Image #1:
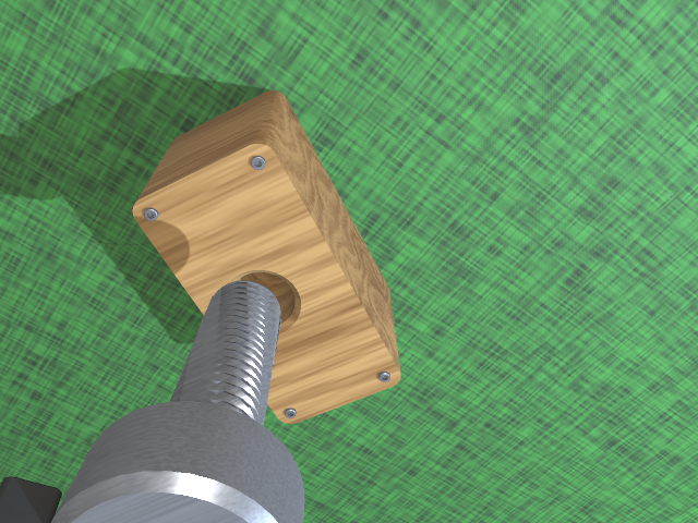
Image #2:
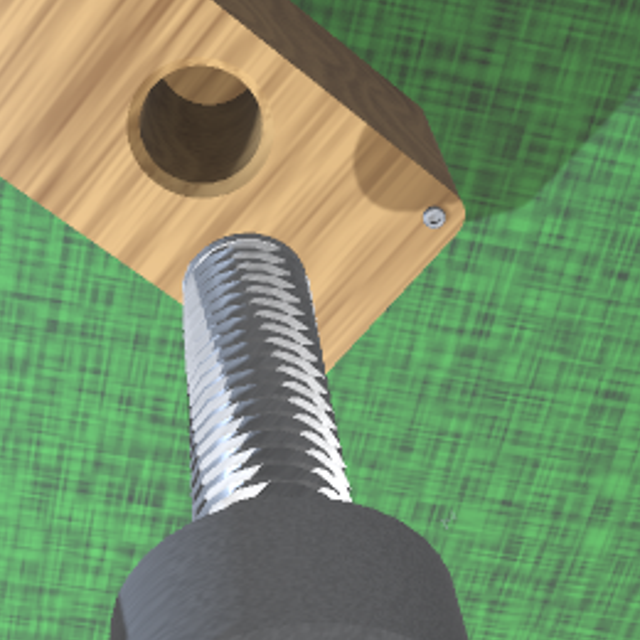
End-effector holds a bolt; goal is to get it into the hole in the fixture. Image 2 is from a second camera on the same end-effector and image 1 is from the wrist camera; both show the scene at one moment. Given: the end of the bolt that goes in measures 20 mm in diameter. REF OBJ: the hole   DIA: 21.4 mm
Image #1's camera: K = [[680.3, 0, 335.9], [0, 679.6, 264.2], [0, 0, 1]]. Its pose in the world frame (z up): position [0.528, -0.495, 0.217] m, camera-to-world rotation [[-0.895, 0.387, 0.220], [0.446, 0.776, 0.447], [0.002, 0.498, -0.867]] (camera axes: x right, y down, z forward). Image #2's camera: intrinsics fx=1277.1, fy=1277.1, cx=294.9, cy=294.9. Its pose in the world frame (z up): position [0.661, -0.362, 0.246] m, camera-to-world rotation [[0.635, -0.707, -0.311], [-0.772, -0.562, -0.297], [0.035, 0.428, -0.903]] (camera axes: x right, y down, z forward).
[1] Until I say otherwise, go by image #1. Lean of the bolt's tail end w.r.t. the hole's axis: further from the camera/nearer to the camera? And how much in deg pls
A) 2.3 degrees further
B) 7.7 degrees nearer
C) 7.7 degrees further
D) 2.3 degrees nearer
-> B
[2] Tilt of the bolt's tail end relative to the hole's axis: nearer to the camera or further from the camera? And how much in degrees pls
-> 7.7 degrees nearer
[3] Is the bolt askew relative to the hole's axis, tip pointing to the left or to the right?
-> Right
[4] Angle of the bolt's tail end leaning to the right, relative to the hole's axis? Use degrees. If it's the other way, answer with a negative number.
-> -1.8
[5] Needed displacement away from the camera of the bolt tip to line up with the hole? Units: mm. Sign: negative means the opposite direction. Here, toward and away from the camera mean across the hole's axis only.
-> 16.7
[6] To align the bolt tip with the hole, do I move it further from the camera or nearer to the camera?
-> Further
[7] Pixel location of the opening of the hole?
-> [261, 304]
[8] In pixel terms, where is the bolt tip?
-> [245, 312]
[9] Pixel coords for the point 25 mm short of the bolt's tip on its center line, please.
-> [232, 359]
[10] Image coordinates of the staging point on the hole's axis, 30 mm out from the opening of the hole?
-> [251, 362]
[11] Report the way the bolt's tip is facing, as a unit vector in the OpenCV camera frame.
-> [0.00, -0.37, 0.93]
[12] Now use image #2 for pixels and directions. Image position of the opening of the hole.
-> [200, 129]
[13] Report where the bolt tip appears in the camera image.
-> [245, 284]
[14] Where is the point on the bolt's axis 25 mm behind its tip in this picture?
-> [256, 379]
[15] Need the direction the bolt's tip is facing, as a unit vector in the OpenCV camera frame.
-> [-0.09, -0.54, 0.84]
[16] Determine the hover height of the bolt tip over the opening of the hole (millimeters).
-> 30.3
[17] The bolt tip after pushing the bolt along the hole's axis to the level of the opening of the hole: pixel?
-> [245, 212]
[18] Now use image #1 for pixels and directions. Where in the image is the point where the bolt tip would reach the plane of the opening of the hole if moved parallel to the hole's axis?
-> [256, 257]
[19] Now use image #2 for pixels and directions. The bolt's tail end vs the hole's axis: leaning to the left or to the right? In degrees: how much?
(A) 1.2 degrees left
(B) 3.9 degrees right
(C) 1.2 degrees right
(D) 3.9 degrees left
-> B
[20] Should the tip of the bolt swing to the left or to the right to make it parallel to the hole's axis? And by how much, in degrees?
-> 3.9 degrees right
